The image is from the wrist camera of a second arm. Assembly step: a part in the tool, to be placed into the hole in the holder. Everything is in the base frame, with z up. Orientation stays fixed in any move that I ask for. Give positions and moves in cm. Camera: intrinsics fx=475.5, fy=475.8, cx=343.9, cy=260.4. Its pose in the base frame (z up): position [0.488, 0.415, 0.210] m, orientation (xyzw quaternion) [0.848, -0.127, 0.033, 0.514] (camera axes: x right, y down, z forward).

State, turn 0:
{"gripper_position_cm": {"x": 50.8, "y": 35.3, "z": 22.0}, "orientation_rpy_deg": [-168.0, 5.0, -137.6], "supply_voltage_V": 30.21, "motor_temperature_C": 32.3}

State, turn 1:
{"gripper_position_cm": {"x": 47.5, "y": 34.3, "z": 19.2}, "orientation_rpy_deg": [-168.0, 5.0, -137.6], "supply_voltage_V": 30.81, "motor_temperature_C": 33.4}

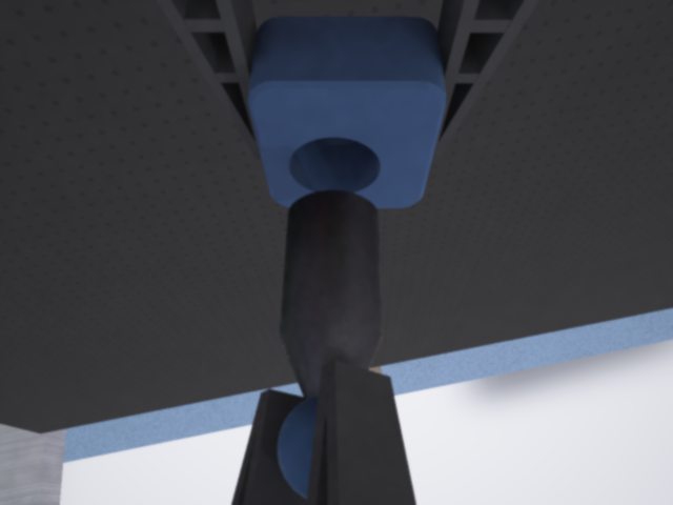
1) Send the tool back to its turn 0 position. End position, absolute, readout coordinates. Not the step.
{"x": 50.8, "y": 35.3, "z": 22.0}
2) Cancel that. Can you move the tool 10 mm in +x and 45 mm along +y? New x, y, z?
{"x": 48.5, "y": 38.8, "z": 19.2}
